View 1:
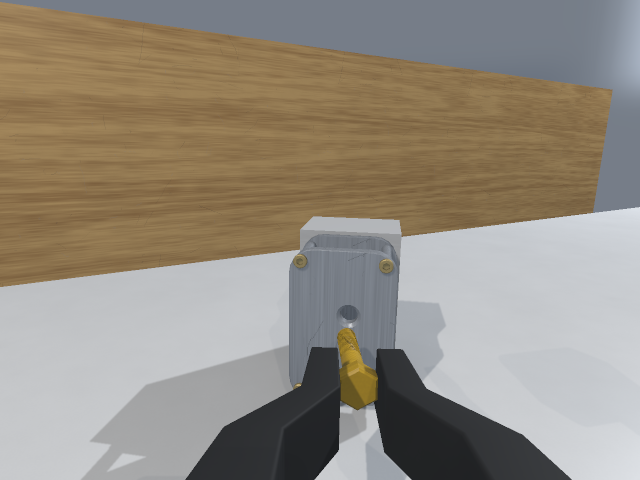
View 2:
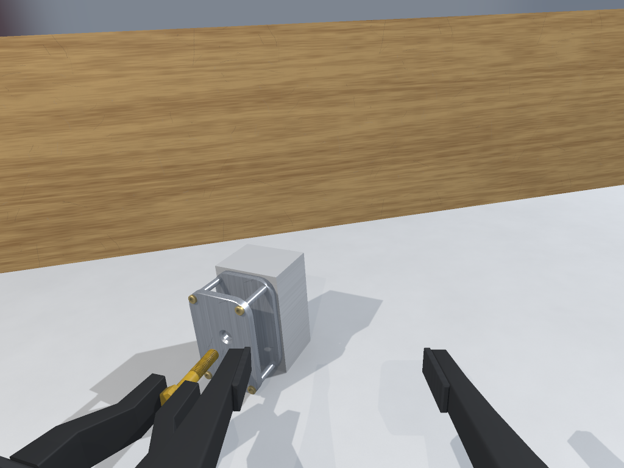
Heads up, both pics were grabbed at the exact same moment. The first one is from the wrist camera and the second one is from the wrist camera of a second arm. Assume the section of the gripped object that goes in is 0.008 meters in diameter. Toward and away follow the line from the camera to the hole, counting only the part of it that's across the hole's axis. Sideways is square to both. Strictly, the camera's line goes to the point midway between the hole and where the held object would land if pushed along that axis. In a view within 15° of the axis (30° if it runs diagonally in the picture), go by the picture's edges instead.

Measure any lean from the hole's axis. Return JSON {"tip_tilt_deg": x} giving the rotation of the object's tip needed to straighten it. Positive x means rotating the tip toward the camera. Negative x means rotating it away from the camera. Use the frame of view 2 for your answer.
{"tip_tilt_deg": 11}
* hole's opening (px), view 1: x=348, y=316
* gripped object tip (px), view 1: x=346, y=336
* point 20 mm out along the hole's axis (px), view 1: x=344, y=335
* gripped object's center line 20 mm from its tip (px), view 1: x=350, y=355
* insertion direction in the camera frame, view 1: [0.16, -0.21, 0.96]
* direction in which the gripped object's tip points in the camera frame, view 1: [-0.01, -0.12, 0.99]
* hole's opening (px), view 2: x=225, y=337
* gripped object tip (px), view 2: x=213, y=353
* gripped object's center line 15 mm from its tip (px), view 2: x=201, y=367
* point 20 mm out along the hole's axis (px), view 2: x=206, y=355
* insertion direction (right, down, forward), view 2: [0.44, -0.37, 0.82]
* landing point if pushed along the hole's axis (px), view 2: x=226, y=341
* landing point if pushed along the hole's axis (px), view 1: x=349, y=322
